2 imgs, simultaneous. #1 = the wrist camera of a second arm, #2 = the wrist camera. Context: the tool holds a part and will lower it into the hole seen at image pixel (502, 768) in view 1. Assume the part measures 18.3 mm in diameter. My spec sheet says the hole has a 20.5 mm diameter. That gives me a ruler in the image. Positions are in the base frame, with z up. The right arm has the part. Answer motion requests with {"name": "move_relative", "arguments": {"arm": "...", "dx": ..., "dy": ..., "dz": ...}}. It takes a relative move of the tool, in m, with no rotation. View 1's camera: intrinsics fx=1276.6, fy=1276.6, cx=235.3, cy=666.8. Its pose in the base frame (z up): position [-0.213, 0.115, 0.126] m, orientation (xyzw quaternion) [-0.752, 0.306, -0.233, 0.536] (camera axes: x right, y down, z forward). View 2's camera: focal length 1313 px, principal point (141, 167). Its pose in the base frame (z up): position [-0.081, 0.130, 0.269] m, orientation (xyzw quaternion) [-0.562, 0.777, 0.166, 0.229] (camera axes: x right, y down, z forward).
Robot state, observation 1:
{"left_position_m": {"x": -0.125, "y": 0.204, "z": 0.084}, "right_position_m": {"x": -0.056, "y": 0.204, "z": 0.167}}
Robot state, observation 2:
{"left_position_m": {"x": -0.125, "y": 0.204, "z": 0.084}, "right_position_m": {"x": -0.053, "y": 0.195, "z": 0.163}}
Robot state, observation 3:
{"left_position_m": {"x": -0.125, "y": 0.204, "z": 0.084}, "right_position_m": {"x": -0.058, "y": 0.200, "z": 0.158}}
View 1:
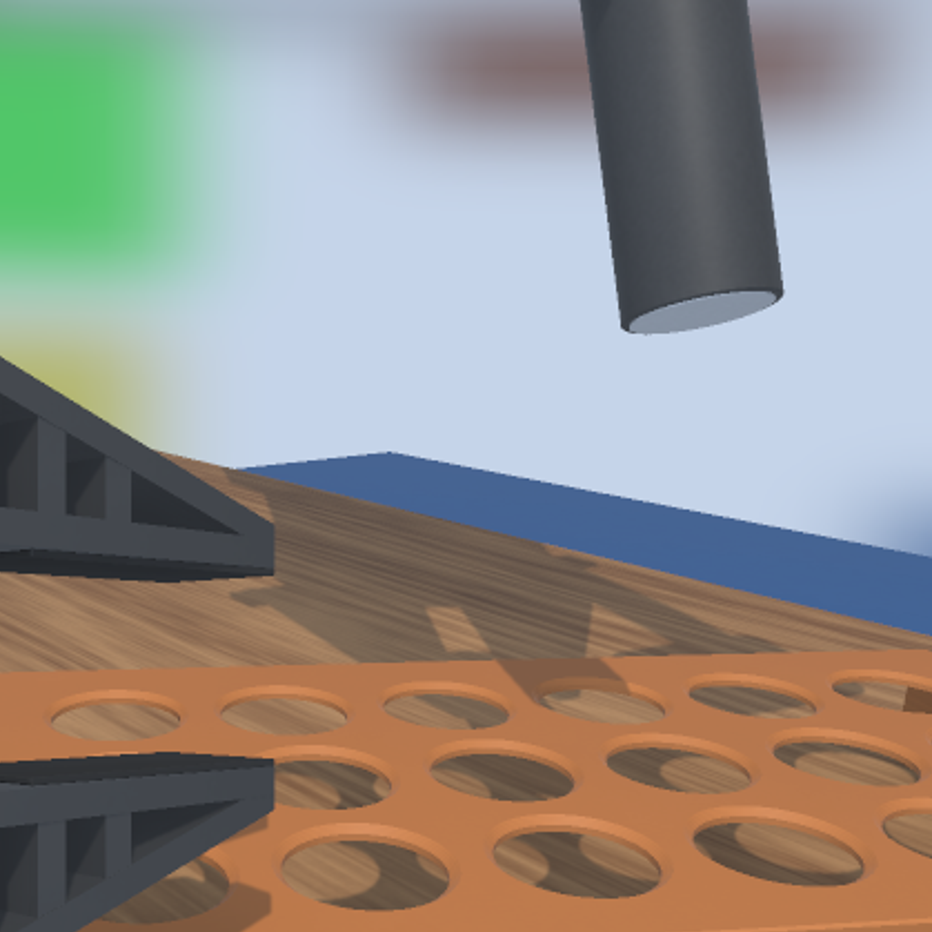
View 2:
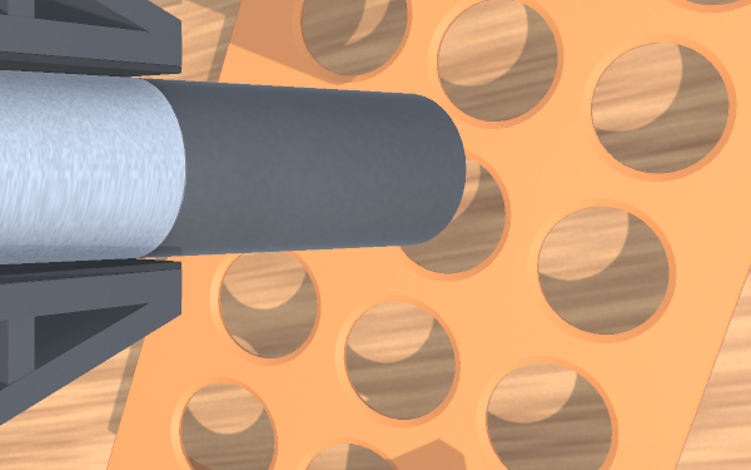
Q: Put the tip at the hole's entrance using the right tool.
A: {"name": "move_relative", "arguments": {"arm": "right", "dx": -0.001, "dy": 0.020, "dz": -0.064}}

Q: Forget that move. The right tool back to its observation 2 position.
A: {"name": "move_relative", "arguments": {"arm": "right", "dx": 0.005, "dy": -0.005, "dz": 0.005}}
